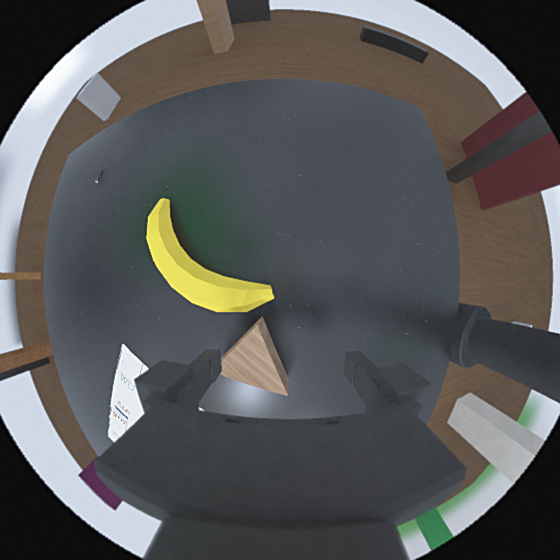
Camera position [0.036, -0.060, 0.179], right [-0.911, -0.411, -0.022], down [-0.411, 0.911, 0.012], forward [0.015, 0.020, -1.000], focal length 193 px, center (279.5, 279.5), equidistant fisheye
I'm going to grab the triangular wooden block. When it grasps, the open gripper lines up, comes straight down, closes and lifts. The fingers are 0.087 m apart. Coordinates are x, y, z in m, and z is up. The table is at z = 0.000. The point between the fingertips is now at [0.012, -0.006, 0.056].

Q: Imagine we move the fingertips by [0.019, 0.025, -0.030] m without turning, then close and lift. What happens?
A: It's held firmly, and lifts cleanly.

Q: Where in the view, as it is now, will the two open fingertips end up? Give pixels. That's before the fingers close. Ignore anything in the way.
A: [204, 359] and [301, 365]

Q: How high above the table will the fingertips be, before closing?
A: 0.026 m

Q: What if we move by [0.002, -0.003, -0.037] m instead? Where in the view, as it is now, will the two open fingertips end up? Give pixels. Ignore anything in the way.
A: [233, 339] and [332, 341]
